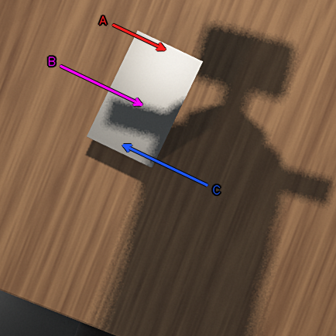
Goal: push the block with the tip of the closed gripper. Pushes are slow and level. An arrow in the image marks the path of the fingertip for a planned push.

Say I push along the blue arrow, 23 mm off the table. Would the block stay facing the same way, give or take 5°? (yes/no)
no

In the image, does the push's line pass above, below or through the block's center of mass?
Below it

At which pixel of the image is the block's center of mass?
(144, 103)
